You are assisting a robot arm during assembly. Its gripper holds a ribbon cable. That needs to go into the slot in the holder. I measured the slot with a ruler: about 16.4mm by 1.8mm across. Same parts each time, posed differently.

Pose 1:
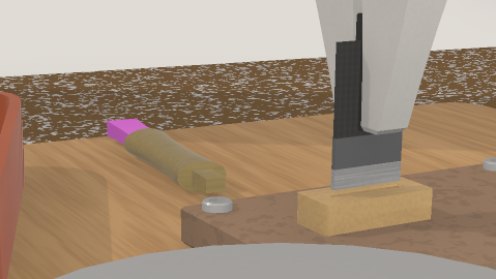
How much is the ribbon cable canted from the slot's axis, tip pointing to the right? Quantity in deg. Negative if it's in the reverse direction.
0

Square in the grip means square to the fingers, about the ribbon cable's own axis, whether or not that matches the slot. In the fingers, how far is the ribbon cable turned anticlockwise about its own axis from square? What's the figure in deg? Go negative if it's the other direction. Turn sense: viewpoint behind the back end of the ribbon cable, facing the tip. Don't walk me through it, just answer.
0

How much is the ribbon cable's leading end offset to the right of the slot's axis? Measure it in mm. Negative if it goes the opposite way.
0.0

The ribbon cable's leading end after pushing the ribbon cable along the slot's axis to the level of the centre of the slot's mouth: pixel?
[365, 190]

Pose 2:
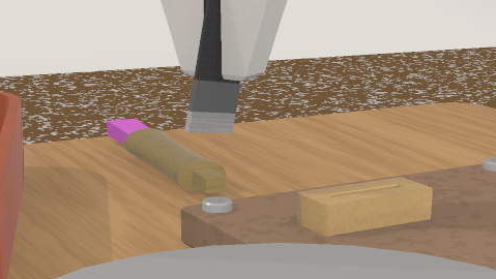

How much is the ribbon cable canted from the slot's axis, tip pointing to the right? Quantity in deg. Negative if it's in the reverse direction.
-9

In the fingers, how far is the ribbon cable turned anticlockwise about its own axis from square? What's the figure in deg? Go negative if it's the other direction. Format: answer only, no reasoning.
0

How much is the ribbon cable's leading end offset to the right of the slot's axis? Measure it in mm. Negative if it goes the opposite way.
-30.9

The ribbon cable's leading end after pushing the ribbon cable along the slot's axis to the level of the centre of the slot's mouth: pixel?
[209, 182]

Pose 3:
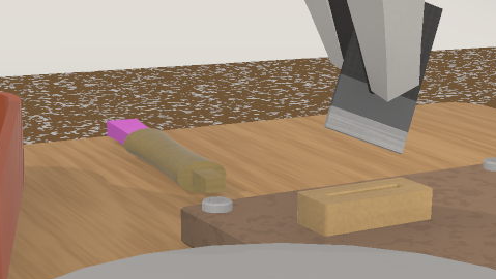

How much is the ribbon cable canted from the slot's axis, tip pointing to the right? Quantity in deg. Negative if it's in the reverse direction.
-13

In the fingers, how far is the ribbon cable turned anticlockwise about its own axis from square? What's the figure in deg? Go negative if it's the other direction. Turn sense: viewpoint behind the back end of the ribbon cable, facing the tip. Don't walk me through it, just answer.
-22

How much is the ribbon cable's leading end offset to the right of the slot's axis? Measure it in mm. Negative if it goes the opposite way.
-0.8

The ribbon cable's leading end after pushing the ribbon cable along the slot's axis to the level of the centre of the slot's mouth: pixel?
[360, 207]

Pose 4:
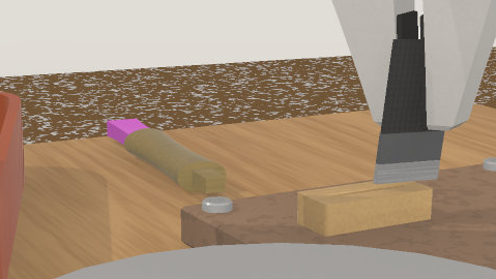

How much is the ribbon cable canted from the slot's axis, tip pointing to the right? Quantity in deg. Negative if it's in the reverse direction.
-5

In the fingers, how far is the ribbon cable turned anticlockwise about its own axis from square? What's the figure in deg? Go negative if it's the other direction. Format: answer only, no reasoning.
-23

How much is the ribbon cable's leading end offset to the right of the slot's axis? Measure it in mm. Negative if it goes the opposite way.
7.7

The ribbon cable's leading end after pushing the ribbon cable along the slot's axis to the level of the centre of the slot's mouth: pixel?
[405, 184]

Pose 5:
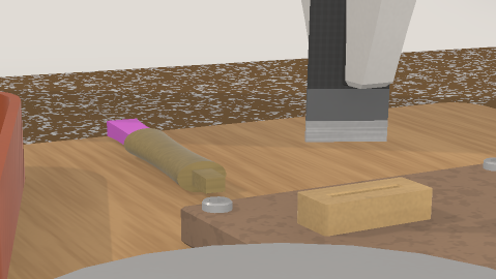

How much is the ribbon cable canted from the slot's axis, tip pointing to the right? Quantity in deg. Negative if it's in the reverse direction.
-1

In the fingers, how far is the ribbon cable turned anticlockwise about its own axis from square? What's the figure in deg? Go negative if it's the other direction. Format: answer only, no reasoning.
-22

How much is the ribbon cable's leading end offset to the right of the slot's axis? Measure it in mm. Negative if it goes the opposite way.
-4.2

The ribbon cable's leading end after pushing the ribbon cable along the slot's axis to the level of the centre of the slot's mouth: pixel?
[343, 194]

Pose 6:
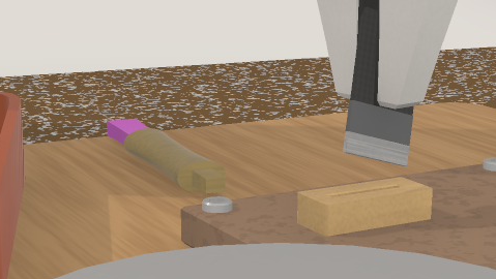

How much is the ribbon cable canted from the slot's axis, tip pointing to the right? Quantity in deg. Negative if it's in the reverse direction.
-5

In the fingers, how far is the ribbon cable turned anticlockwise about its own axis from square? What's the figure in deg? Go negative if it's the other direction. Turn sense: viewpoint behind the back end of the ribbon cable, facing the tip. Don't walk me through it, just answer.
-6

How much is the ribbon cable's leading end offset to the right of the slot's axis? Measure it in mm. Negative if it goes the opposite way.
1.6

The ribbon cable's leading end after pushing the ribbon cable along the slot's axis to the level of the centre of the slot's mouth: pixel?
[373, 190]

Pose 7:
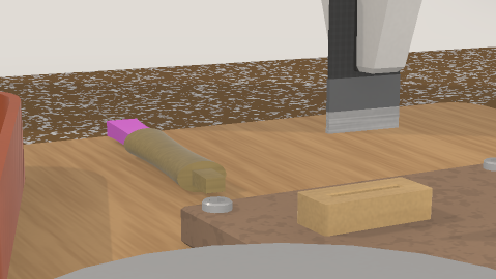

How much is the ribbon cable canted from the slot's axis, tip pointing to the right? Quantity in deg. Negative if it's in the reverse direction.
1

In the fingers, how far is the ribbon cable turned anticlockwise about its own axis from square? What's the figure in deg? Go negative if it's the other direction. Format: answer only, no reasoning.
0

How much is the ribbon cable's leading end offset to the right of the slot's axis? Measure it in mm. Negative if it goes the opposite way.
-1.0

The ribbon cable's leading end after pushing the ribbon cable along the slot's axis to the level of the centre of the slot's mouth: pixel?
[359, 198]

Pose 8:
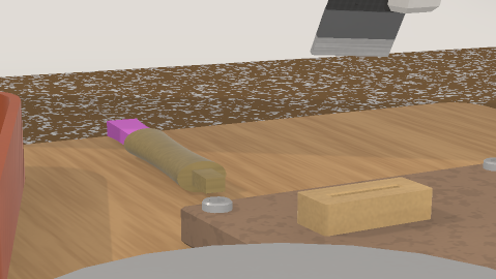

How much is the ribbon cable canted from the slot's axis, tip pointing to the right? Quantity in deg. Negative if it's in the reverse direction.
-16

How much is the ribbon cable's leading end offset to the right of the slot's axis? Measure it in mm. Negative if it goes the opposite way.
-4.1

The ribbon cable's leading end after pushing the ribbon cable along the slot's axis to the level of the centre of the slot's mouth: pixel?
[344, 193]
